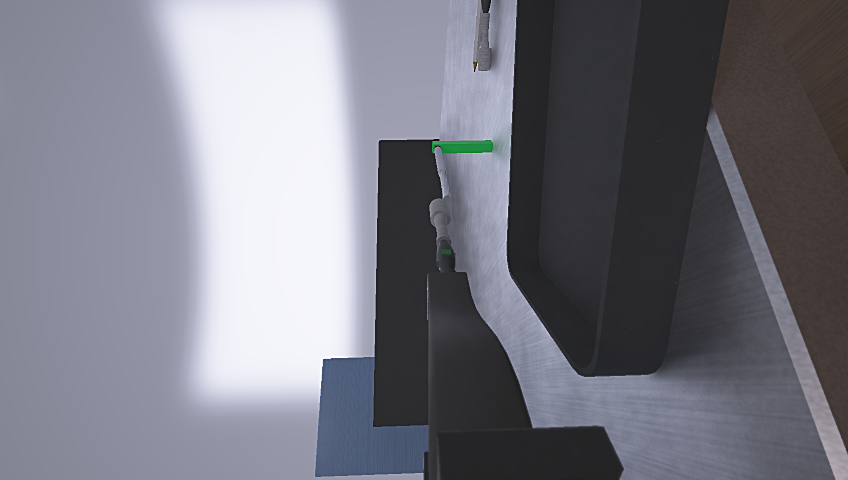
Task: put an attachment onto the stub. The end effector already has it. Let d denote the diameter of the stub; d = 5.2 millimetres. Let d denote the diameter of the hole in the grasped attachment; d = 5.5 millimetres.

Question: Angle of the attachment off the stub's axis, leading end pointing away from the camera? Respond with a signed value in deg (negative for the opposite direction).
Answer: 0
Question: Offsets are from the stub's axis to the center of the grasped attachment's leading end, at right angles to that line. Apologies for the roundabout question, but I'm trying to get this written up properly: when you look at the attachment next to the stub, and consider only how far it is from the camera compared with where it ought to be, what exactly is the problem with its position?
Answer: It's too far from the camera
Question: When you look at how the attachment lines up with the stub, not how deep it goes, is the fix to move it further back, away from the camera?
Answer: No
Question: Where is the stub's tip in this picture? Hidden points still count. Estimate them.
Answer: [447, 198]
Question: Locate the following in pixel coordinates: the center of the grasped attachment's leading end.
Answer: [438, 207]
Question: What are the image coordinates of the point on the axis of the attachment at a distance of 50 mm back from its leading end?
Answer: [443, 243]
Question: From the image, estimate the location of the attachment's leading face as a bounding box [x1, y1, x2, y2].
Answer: [429, 198, 448, 215]
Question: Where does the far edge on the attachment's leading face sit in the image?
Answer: [440, 215]
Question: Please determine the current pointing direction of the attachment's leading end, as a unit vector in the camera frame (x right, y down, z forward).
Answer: [-0.03, -0.50, 0.87]
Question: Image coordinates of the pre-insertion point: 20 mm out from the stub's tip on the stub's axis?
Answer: [449, 210]
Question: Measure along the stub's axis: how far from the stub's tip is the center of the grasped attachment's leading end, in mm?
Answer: 9 mm
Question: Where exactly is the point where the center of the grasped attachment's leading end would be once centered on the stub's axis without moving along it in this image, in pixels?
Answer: [448, 203]
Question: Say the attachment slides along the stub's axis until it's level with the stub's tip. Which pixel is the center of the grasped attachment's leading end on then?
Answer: [438, 201]
